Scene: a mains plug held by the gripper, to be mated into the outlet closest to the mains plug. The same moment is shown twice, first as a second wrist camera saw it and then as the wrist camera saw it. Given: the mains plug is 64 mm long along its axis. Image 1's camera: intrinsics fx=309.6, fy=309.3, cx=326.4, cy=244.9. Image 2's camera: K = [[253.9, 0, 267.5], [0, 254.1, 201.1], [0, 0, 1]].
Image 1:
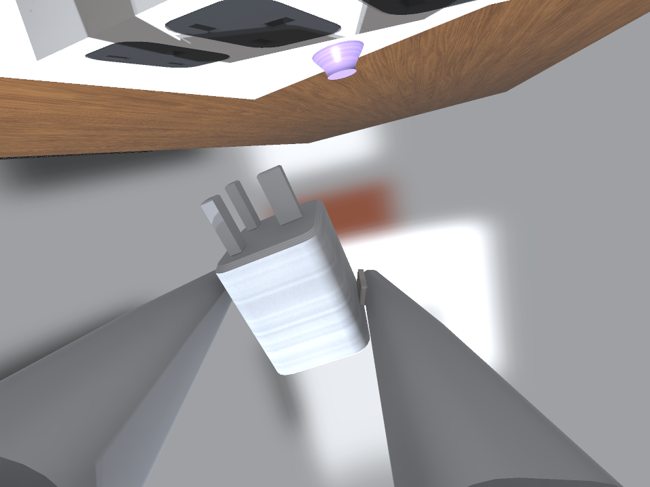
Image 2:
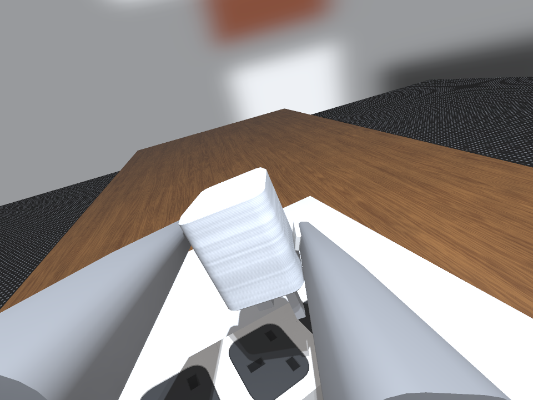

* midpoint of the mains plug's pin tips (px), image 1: (247, 179)
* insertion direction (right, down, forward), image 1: [-0.05, -0.93, -0.37]
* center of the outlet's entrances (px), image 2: (267, 357)
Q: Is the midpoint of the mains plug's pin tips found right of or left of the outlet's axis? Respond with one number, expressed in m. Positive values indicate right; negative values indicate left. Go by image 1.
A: -0.0091
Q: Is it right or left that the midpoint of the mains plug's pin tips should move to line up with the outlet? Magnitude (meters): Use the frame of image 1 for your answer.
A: right, 0.0091 m
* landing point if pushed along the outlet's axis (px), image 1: (225, 30)
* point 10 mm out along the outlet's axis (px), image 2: (266, 344)
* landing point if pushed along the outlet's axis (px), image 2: (283, 358)
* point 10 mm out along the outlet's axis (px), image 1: (263, 70)
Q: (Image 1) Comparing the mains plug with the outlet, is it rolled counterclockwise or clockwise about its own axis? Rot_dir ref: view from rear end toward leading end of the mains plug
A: clockwise
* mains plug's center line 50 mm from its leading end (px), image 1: (310, 301)
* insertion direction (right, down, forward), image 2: [0.05, 0.93, 0.36]
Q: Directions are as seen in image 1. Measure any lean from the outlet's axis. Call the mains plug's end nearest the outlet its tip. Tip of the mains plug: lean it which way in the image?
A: Right
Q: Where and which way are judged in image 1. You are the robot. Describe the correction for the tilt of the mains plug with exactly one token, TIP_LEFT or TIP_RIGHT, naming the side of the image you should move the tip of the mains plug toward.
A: TIP_RIGHT
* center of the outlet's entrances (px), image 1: (258, 29)
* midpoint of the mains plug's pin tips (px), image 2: (280, 302)
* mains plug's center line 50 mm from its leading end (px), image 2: (239, 217)
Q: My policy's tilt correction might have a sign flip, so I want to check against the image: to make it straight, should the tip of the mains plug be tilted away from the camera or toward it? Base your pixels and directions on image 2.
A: The tip should be tilted away from the camera.
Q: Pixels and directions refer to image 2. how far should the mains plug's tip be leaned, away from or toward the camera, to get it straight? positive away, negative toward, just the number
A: +2°
